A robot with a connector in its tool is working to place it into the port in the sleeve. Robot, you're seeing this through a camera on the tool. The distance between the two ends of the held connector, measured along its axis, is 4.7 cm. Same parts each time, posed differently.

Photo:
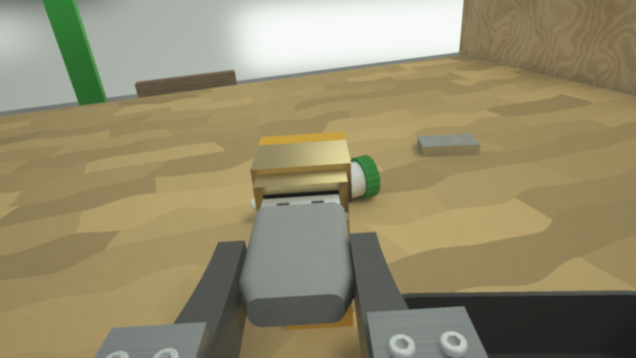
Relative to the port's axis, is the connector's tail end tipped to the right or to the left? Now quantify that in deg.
0.0 degrees
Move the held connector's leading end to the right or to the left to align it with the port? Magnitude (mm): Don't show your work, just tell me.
0.0 mm
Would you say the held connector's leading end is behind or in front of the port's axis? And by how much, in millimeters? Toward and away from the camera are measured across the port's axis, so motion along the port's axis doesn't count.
0.0 mm
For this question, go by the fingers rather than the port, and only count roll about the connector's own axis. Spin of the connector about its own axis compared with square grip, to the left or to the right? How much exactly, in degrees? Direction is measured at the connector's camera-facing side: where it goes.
0.0 degrees
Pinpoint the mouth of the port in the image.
(301, 200)
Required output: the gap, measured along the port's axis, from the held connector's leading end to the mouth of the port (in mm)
2.3 mm

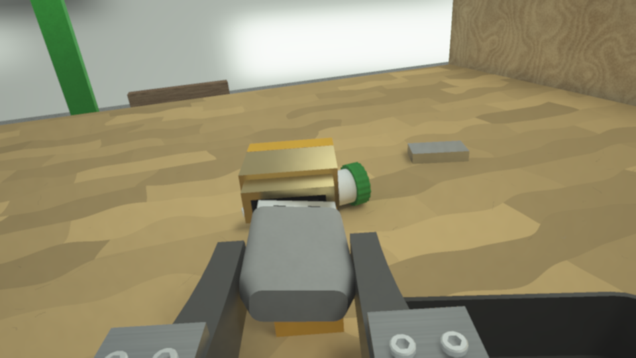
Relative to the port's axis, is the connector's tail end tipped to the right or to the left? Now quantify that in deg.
Right, 1.6 degrees
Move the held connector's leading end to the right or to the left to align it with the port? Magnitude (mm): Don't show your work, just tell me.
Left, 2.5 mm
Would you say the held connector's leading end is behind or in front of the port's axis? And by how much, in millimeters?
In front, 0.6 mm
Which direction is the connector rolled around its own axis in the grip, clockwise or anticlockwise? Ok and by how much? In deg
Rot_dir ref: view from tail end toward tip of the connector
Clockwise, 7.1 degrees
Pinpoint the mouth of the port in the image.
(289, 205)
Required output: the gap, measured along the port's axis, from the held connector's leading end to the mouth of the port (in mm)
2.9 mm

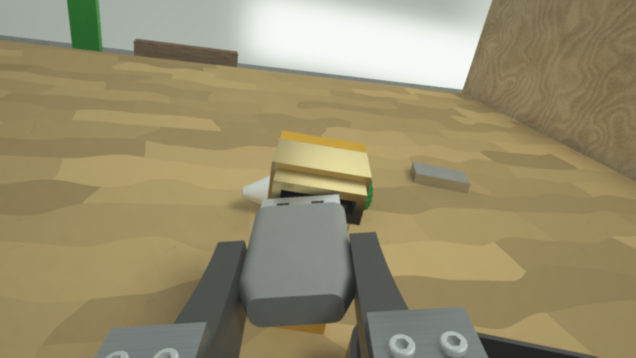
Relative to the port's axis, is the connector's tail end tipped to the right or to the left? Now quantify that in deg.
Right, 2.6 degrees
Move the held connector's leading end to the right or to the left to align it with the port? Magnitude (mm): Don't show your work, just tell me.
Right, 5.2 mm
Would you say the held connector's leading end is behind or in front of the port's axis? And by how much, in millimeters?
In front, 0.1 mm
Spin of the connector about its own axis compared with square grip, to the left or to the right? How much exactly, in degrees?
0.0 degrees
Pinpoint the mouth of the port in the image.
(317, 203)
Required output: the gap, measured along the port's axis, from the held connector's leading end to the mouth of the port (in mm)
1.6 mm

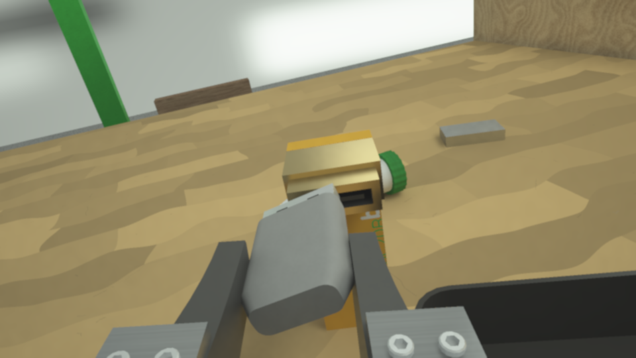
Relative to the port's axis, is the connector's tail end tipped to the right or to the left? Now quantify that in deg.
Right, 0.7 degrees
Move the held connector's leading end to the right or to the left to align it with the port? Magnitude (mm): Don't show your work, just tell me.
Right, 11.2 mm
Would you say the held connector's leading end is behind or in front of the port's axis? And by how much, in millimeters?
In front, 1.3 mm
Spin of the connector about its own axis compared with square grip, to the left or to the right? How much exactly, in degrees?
Left, 21.1 degrees
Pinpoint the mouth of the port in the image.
(335, 201)
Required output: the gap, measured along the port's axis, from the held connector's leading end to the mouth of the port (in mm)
3.7 mm

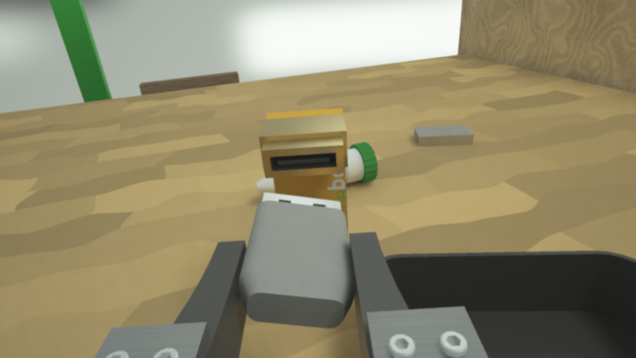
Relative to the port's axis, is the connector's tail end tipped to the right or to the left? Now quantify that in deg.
Right, 0.4 degrees
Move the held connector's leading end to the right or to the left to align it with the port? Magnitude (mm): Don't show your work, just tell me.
Left, 0.3 mm
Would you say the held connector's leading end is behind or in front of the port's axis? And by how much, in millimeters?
Behind, 3.6 mm
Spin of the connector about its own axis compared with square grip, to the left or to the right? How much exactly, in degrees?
Right, 12.4 degrees
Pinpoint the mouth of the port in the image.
(303, 162)
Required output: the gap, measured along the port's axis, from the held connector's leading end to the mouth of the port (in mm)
25.9 mm

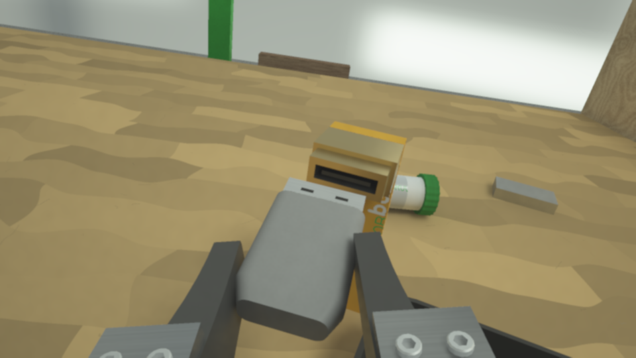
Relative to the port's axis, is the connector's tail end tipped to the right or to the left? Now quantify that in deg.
Right, 4.0 degrees
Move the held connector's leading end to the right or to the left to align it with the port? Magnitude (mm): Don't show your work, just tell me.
Left, 0.8 mm
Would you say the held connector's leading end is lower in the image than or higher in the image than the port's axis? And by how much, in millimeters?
Higher, 7.4 mm
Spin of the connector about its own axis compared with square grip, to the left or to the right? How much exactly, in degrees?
Right, 11.0 degrees
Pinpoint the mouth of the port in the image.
(345, 179)
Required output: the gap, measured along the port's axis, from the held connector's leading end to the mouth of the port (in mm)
27.8 mm

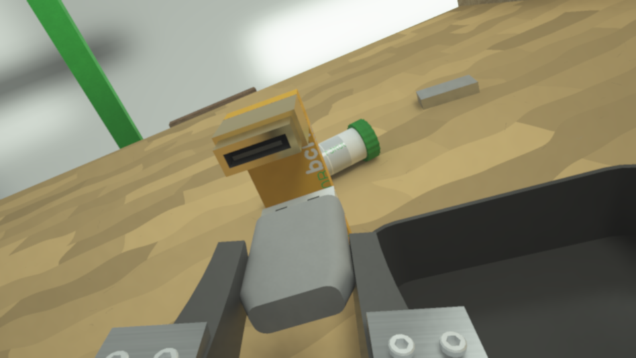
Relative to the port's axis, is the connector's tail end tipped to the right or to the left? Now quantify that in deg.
Right, 0.3 degrees
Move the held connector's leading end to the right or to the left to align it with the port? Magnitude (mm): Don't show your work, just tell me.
Left, 18.4 mm
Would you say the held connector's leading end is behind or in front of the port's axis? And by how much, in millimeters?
Behind, 4.7 mm
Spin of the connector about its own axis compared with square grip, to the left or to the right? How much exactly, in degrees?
Left, 16.1 degrees
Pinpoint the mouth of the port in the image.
(256, 151)
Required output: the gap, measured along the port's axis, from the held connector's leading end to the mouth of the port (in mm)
25.0 mm
